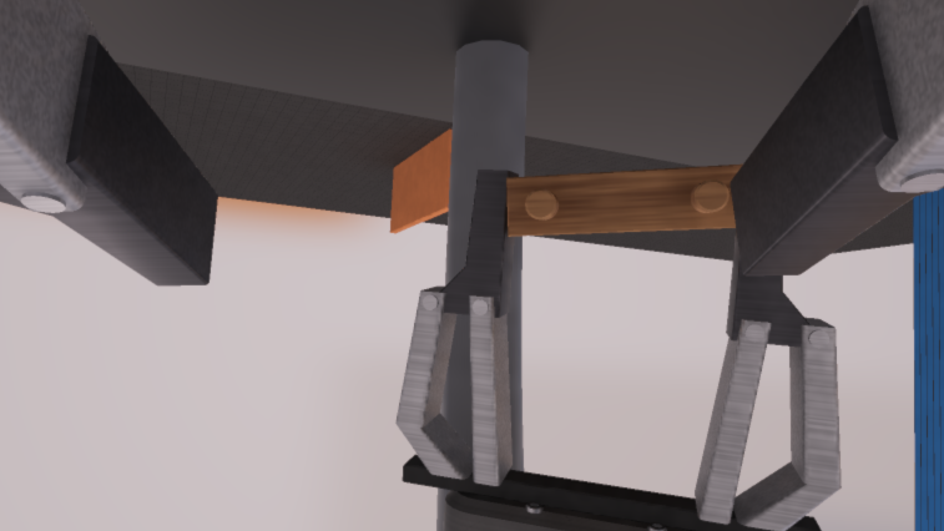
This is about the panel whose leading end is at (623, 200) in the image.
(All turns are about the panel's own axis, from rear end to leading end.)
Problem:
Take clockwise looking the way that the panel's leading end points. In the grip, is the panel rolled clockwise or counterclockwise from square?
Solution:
Clockwise

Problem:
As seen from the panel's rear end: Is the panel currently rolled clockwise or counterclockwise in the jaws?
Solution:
Clockwise
